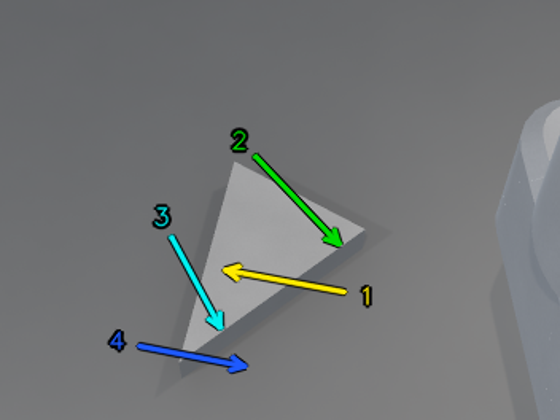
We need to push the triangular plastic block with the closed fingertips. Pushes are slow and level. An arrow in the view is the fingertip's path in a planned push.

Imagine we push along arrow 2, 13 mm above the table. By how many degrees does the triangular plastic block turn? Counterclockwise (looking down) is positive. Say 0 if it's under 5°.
-15
